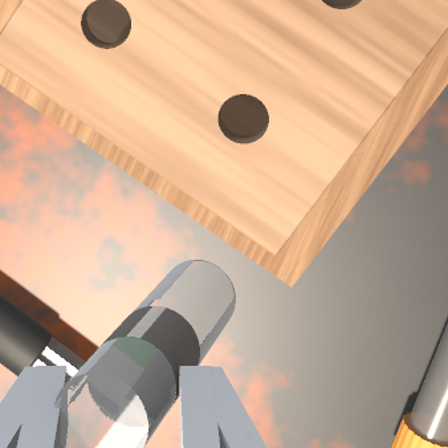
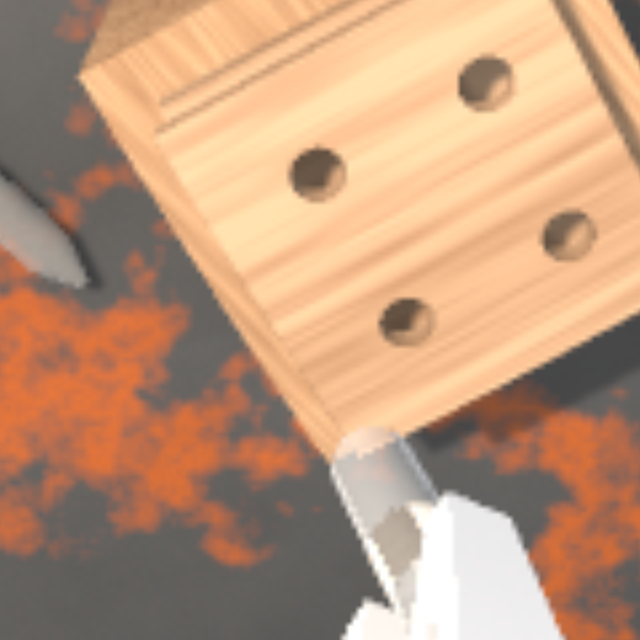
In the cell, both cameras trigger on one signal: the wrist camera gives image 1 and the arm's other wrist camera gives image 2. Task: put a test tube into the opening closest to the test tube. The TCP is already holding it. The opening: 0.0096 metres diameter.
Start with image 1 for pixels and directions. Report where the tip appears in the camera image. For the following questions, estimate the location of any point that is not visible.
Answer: (201, 293)

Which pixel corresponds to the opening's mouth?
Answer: (243, 119)

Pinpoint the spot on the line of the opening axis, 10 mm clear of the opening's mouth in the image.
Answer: (240, 132)

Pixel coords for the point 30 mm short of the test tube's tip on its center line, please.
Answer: (123, 391)

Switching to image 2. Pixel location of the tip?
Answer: (369, 460)

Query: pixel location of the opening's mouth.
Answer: (318, 175)

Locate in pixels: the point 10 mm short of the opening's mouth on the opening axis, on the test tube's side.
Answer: (321, 197)

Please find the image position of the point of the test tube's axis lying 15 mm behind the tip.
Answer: (404, 526)

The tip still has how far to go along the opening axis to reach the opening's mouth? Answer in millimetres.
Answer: 87.3 mm

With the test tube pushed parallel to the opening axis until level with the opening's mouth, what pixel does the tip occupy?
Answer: (324, 178)

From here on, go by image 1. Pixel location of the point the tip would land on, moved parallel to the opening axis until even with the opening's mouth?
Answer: (243, 113)

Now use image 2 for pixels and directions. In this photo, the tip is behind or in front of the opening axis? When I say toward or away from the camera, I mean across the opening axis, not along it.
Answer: Behind

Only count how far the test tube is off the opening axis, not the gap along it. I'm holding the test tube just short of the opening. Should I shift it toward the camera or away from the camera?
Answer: I should shift it toward the camera.

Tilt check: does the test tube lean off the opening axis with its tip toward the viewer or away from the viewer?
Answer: Away

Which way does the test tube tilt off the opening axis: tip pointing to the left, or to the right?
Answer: Left

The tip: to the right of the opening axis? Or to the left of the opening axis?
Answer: Right

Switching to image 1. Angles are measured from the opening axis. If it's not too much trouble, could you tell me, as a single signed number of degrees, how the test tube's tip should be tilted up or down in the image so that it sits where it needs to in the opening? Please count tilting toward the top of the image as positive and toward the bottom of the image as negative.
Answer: +5°

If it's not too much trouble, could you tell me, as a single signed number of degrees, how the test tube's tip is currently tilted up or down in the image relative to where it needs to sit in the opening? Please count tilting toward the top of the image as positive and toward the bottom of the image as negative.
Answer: -5°

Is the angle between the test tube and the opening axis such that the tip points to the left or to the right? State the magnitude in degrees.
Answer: Right, 8 deg
